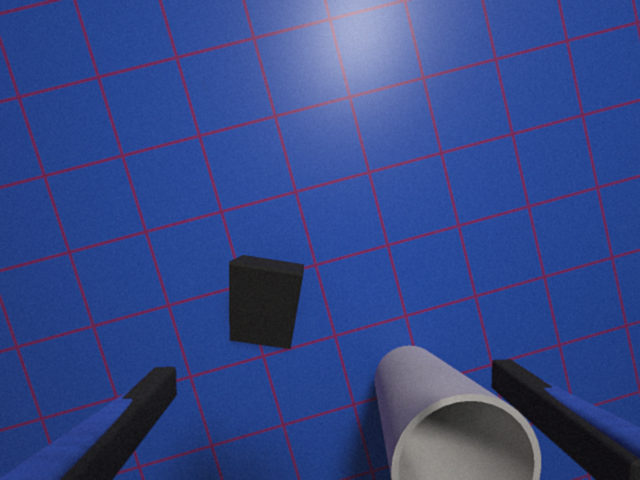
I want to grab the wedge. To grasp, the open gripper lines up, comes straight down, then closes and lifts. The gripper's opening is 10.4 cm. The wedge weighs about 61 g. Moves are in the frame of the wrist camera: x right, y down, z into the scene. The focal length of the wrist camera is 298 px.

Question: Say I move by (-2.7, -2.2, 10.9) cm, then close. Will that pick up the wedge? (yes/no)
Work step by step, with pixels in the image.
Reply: Open fingertips: (213, 274) and (363, 273)
Their height above the table: 1.9 cm
Way in: clear.
The fingers overlap it by 2.1 cm from their tips.
Width at the pads: 4.8 cm
Once gripped, the pads press on it about 10° from head-on.
Weight: about 61 g
Center of mass: (266, 293), 1.6 cm horizontally from the middle of where it's gripped
The pads can hold that.
Answer: yes

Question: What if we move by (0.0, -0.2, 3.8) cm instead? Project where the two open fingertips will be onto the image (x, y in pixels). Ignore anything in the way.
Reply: (217, 336) and (443, 332)
